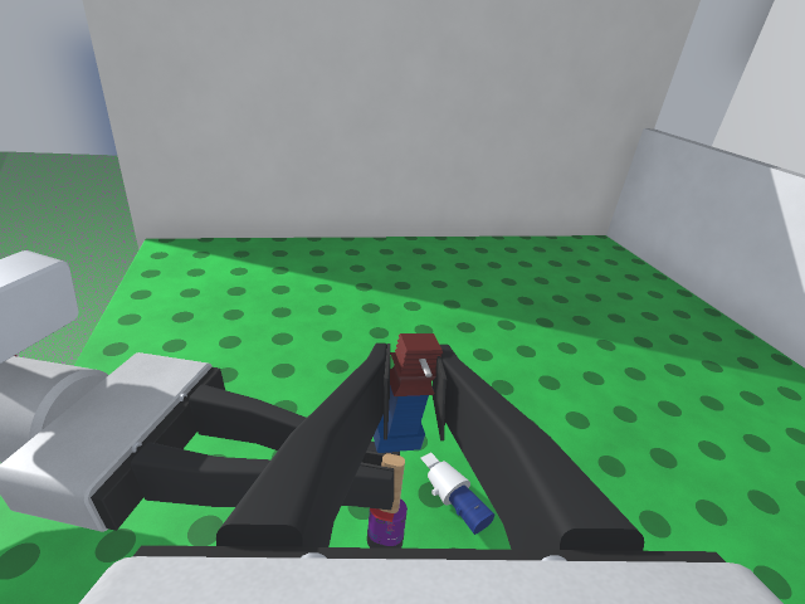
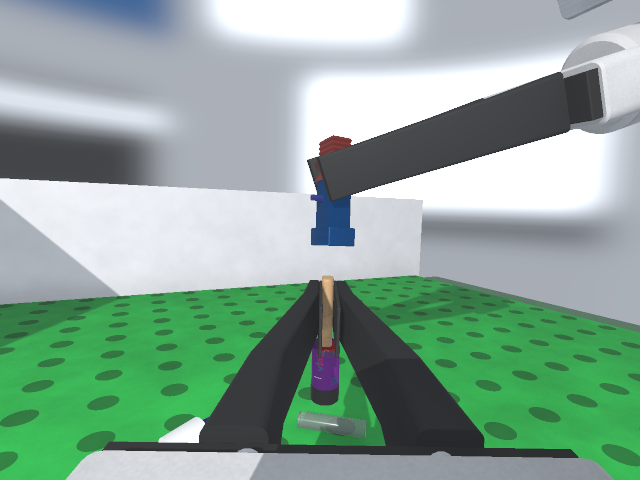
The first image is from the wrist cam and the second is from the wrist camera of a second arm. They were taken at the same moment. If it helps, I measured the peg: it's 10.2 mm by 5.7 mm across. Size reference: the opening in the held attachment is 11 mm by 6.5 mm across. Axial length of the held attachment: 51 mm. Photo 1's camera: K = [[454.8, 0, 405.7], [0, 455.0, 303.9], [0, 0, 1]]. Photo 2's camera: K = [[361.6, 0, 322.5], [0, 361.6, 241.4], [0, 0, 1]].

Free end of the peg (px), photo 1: x=393, y=459
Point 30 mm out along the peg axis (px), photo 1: x=399, y=409

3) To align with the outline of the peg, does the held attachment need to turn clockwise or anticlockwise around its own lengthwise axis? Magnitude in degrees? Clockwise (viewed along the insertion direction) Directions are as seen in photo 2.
27° clockwise

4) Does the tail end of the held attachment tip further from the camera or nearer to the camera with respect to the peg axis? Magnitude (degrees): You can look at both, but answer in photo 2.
6° further
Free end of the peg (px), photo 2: x=327, y=277
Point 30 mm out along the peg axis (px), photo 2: x=329, y=215

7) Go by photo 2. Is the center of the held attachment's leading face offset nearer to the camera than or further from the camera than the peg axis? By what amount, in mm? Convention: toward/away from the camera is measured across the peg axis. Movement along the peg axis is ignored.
0.1 mm further
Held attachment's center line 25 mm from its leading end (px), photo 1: x=407, y=394
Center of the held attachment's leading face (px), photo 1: x=395, y=437
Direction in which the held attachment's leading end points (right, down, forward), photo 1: [-0.19, 0.83, 0.53]
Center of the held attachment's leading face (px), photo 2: x=332, y=245
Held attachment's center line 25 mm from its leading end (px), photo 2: x=333, y=194
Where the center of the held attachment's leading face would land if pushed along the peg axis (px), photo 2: x=331, y=277
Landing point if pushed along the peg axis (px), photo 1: x=392, y=462

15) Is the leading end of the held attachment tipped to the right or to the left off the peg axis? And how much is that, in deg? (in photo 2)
0°
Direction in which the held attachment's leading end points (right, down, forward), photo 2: [-0.03, 1.00, -0.01]
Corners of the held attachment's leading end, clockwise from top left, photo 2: x=310, y=245, x=335, y=245, x=355, y=246, x=328, y=245

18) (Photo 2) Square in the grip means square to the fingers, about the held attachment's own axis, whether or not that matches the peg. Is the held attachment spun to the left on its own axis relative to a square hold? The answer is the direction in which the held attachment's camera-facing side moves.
No
